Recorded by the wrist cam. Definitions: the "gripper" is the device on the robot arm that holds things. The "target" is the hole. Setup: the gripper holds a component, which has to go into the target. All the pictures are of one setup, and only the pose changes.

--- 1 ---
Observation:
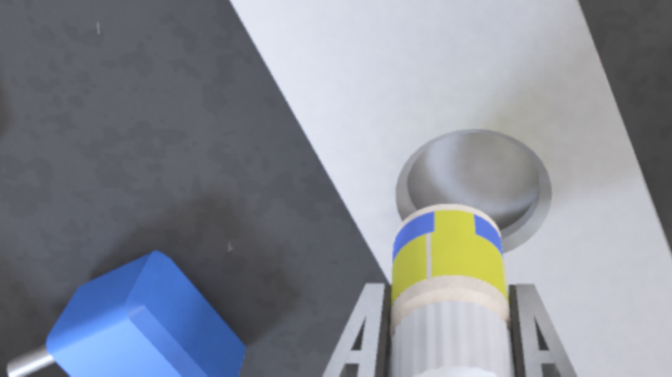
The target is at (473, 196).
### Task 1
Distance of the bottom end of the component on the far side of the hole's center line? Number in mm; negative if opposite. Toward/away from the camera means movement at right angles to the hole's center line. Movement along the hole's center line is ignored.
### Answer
6.2

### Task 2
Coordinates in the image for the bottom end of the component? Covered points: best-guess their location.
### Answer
(447, 236)

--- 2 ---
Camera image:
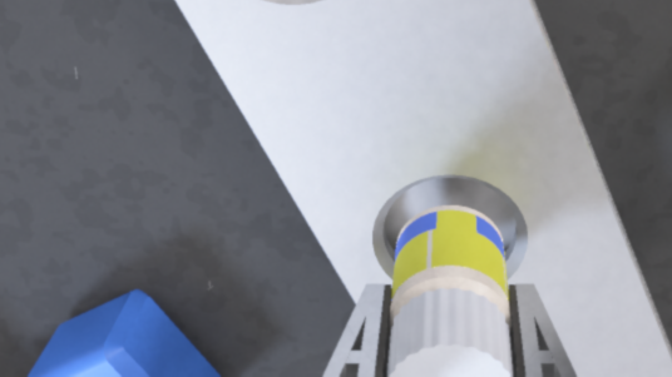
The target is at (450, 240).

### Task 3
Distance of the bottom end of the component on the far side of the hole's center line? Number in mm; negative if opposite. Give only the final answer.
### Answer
0.0

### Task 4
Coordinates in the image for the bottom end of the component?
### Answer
(450, 242)

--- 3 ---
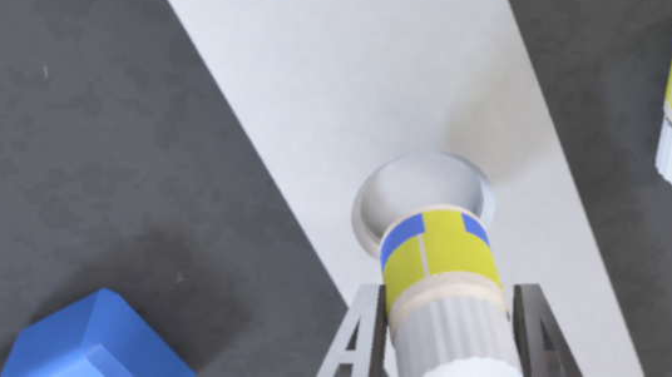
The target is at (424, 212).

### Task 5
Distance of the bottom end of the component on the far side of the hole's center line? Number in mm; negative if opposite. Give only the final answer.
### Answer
-3.3

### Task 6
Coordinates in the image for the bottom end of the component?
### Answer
(432, 238)

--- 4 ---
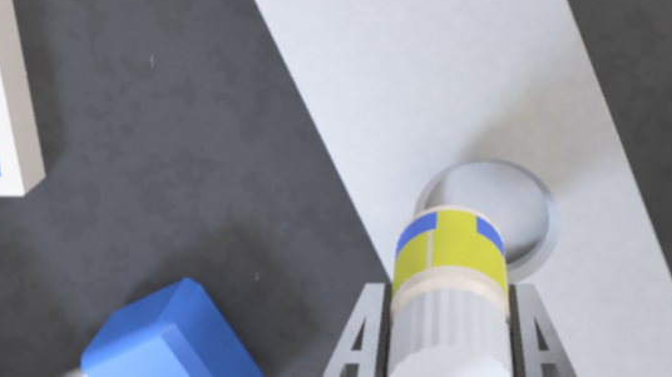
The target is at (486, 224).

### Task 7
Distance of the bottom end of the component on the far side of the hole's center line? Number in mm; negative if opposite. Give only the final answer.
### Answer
-1.6

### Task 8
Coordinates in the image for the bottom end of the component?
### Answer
(450, 242)

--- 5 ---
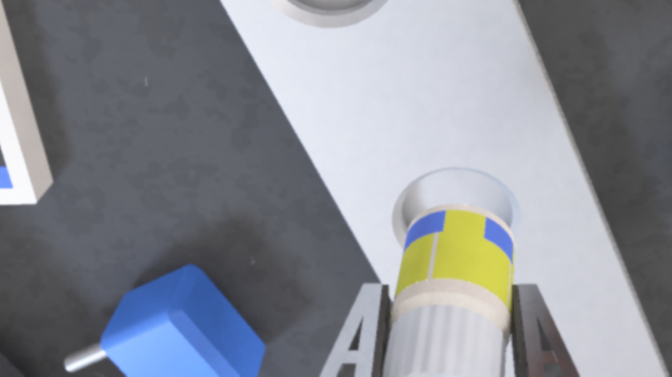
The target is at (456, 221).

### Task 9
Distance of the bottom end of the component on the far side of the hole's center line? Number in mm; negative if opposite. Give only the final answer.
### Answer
-18.2

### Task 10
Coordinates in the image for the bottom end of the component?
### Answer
(461, 234)

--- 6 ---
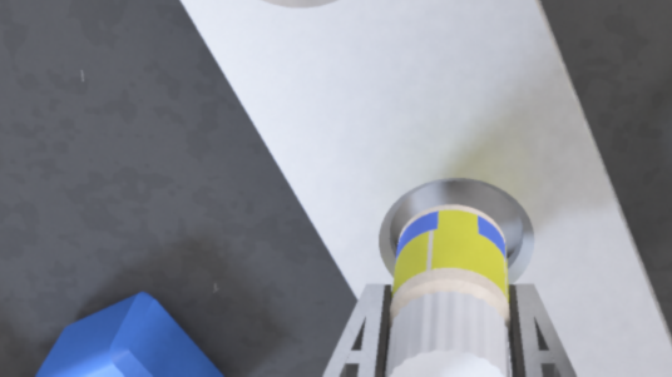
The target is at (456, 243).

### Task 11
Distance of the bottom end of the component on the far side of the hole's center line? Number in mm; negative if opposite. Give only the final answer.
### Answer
-1.0

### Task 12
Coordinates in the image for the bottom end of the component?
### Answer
(452, 240)

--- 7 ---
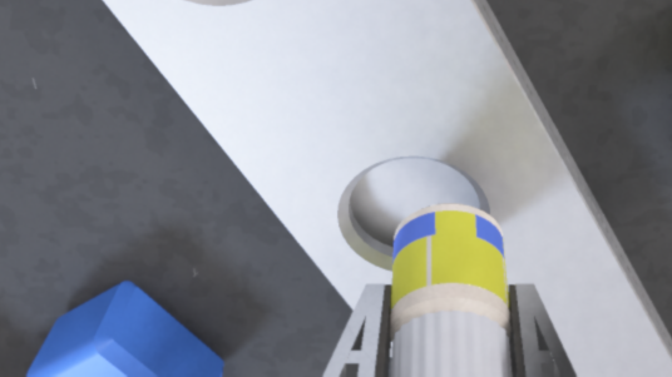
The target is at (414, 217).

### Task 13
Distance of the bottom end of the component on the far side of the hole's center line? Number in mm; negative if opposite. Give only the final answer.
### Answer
-1.6

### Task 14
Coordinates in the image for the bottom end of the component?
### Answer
(448, 231)

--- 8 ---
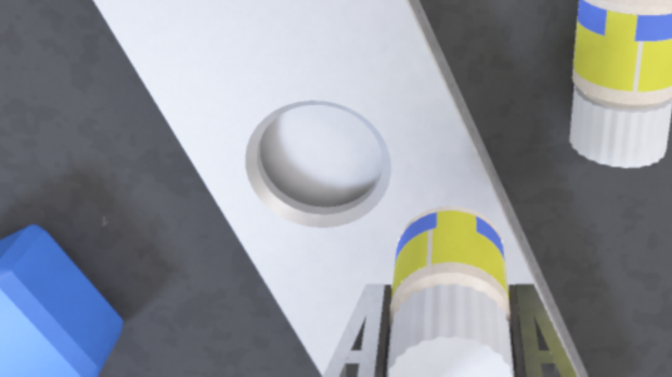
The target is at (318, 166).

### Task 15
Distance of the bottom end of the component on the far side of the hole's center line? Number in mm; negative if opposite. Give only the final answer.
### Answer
4.7

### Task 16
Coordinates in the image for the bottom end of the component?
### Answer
(450, 245)
